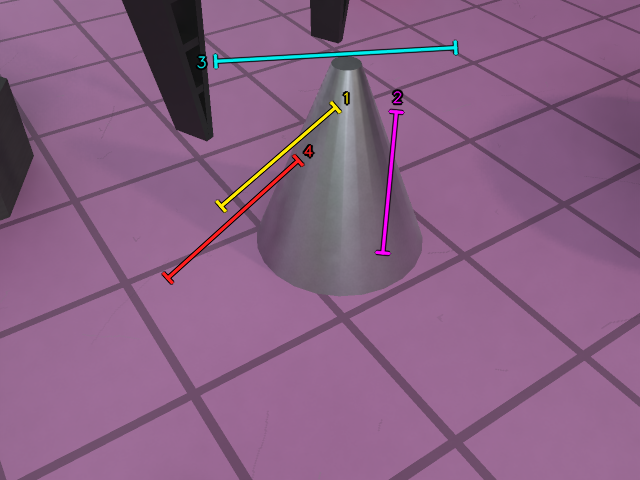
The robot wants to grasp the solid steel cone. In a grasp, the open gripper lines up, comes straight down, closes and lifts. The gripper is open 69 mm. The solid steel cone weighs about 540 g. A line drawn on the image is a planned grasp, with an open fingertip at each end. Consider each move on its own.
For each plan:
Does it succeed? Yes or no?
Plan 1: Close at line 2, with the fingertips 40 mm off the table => No
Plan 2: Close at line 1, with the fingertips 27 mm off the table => No
